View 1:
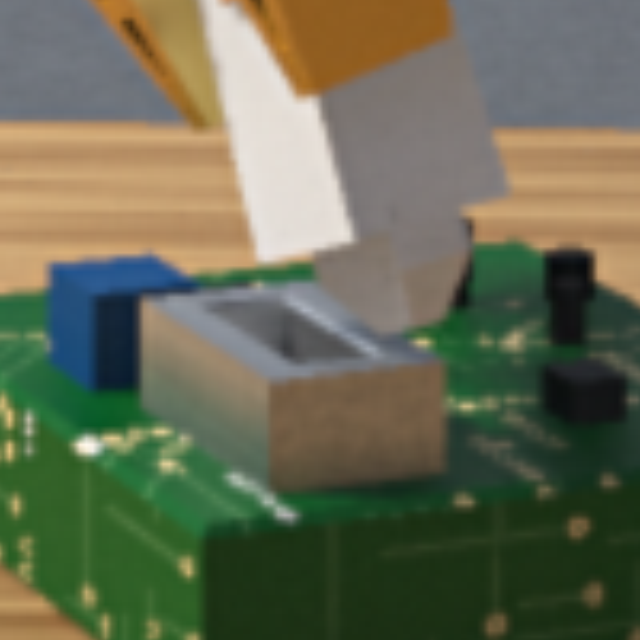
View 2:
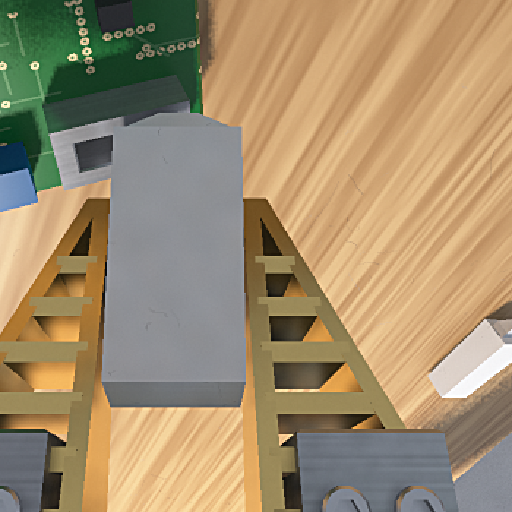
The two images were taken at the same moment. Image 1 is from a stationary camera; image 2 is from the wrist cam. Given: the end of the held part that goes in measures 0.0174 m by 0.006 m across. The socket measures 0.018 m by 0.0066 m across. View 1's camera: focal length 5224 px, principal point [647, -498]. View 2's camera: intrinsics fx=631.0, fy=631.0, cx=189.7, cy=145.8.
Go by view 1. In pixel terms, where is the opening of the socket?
[290, 329]
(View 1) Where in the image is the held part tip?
[411, 328]
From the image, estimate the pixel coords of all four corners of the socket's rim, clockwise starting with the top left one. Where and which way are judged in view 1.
[205, 305], [284, 296], [378, 353], [297, 362]
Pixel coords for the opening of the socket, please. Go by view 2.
[125, 146]
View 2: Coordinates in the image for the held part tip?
[178, 117]
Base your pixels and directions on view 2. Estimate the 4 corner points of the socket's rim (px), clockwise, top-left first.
[74, 145], [171, 121], [173, 147], [80, 171]
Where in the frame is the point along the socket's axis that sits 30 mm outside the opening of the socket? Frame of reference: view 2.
[171, 271]
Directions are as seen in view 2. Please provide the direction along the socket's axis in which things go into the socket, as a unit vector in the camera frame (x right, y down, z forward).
[-0.30, -0.63, 0.72]
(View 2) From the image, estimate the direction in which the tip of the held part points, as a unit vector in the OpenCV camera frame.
[0.00, -0.79, 0.62]
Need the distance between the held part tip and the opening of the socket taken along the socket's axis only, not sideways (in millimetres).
2.0
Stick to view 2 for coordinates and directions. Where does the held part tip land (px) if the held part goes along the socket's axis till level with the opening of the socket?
[175, 110]
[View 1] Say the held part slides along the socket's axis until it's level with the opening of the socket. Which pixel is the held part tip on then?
[410, 354]
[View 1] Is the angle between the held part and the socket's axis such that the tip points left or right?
right
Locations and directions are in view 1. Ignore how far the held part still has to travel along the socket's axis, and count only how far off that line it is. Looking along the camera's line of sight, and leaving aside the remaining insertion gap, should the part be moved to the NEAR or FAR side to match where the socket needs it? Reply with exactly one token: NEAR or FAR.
FAR
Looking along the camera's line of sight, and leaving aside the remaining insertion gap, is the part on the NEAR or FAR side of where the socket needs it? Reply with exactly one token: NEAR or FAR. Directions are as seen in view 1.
NEAR
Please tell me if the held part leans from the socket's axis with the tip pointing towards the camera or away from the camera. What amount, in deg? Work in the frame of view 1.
12.8 deg towards
